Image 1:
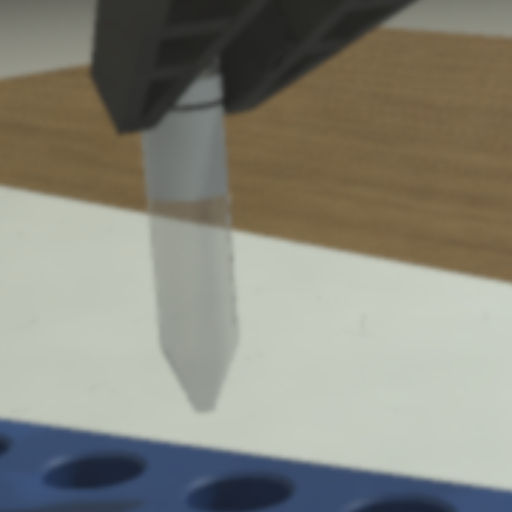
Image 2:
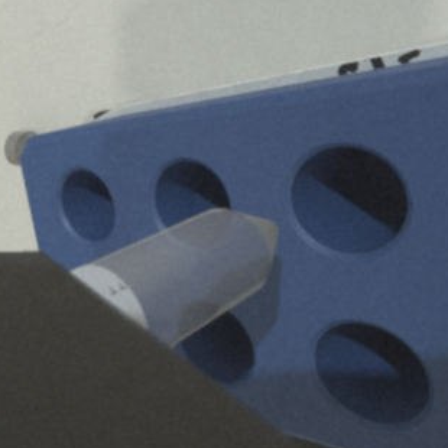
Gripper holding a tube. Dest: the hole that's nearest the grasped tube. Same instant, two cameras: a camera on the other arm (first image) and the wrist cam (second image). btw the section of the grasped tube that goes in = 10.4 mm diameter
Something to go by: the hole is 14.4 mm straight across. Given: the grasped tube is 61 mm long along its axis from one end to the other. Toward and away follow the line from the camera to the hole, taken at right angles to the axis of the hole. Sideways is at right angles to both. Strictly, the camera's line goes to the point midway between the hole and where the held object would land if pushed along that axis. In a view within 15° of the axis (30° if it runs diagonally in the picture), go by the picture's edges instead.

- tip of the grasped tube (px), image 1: (204, 409)
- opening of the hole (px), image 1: (238, 491)
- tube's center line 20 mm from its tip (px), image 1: (193, 266)
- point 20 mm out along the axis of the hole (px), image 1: (227, 352)
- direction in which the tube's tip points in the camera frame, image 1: [0.04, 0.94, 0.34]
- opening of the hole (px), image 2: (342, 202)
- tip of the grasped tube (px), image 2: (268, 230)
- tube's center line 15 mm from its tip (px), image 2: (197, 268)
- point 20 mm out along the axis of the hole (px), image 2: (262, 247)
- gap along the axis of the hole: 11.6 mm
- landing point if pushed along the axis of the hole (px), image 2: (312, 206)
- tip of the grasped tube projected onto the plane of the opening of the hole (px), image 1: (211, 489)
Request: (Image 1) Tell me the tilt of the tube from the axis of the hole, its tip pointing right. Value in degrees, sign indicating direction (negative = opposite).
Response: 0
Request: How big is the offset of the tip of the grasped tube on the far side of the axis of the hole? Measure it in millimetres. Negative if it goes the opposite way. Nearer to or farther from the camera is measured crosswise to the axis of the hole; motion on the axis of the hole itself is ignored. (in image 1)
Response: 1.7
